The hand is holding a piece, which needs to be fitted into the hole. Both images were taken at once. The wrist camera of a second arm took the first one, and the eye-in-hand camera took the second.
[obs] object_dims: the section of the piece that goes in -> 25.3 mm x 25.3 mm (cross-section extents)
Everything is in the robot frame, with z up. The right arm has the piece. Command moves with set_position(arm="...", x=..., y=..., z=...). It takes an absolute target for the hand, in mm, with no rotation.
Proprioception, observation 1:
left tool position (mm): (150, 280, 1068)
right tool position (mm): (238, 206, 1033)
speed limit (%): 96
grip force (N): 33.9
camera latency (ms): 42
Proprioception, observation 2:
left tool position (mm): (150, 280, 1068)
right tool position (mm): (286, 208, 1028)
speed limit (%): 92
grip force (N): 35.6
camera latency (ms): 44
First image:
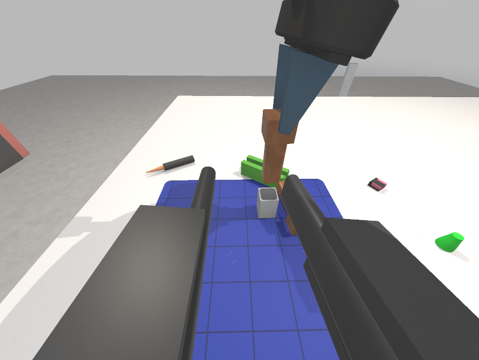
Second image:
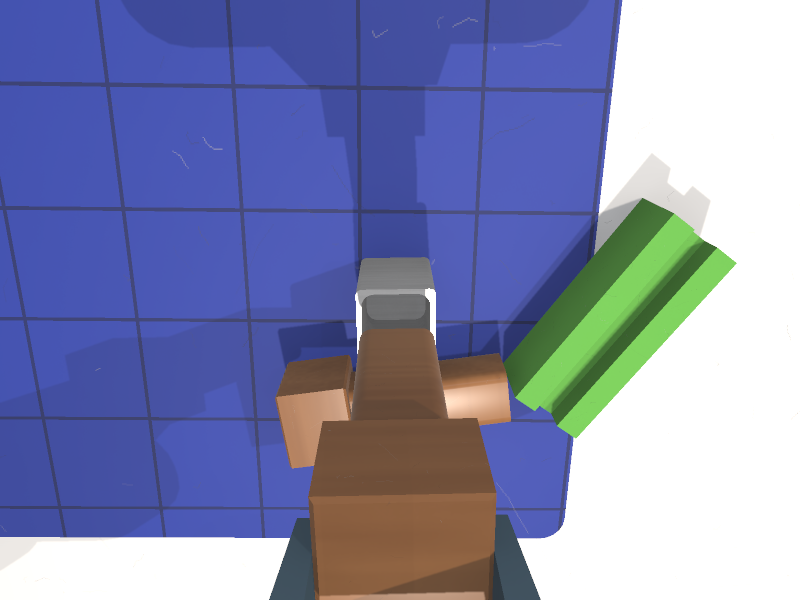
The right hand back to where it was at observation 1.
set_position(arm="right", x=238, y=206, z=1033)
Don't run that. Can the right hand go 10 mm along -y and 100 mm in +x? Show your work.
Now at (286, 208, 1028)
Move by (100, -10, 0)
x: 286 + 100 = 386
y: 208 - 10 = 198
z: 1028 + 0 = 1028
Answer: set_position(arm="right", x=386, y=198, z=1028)
